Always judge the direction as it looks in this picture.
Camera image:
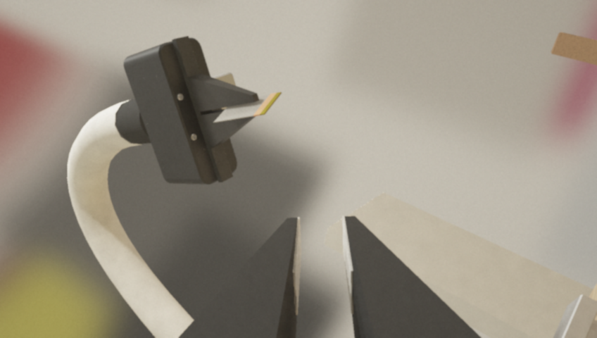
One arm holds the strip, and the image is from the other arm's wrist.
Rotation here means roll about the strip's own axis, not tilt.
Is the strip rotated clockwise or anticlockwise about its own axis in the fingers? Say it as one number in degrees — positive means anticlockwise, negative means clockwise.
20

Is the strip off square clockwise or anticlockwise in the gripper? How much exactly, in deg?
20° anticlockwise
